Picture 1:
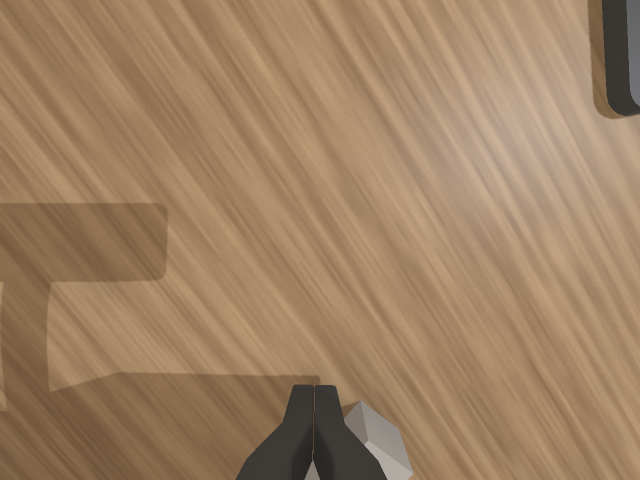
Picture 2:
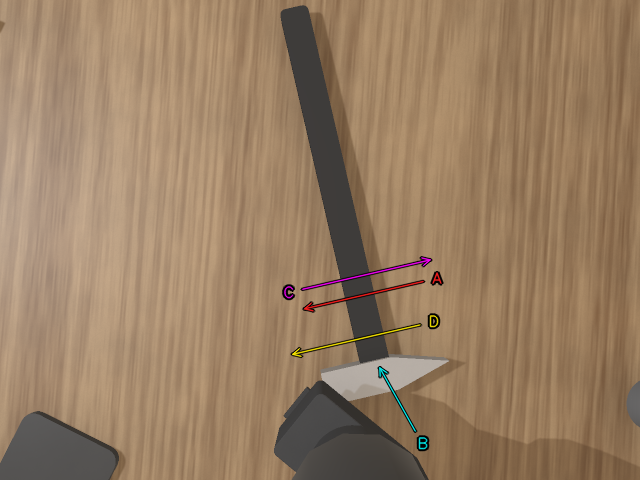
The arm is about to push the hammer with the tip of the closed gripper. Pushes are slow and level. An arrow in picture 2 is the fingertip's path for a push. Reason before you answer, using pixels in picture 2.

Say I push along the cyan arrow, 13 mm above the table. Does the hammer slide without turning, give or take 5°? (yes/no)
Center of mass: (367, 344)
Path: (415, 431) to (379, 367)
The line of the push goes through the center of mass.
That leaves almost no lever to turn it.
Answer: yes
